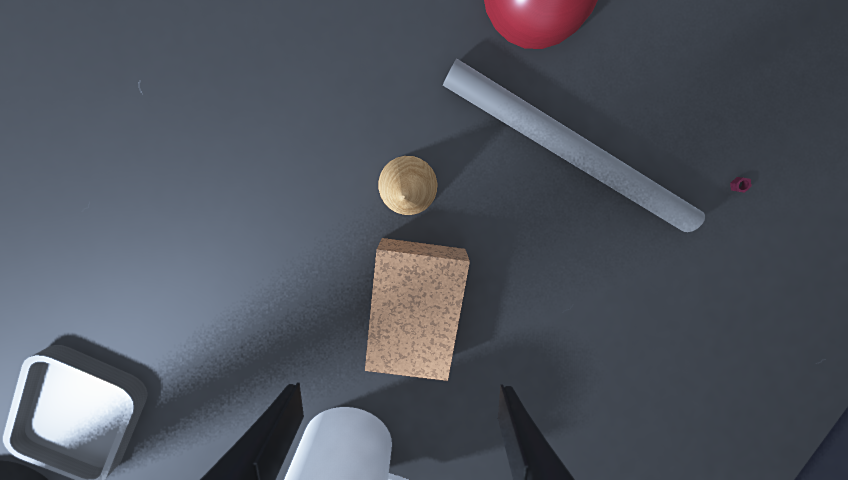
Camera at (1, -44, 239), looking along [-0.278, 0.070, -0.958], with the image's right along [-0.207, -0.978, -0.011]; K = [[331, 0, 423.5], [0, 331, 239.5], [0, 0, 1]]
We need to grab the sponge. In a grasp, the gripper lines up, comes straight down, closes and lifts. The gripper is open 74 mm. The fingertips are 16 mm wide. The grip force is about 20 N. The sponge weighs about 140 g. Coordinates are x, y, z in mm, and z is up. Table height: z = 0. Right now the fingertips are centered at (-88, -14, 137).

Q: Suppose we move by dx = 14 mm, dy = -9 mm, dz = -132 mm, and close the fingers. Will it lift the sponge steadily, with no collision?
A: Yes

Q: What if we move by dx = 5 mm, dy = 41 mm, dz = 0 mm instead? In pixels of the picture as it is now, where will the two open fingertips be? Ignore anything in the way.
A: (195, 406) and (389, 408)

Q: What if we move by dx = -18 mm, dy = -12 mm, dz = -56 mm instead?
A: (369, 346) and (504, 347)

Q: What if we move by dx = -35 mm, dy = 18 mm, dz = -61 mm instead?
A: (329, 375) and (455, 376)

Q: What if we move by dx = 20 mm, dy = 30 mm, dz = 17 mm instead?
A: (174, 403) and (407, 405)

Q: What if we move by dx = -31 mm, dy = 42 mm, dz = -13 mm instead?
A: (245, 449) and (410, 451)

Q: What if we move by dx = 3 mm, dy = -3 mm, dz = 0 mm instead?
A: (307, 391) and (506, 393)

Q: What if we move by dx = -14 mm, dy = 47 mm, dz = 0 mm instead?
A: (201, 447) and (387, 449)

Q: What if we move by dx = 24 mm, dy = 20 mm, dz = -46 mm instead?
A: (282, 297) and (432, 298)
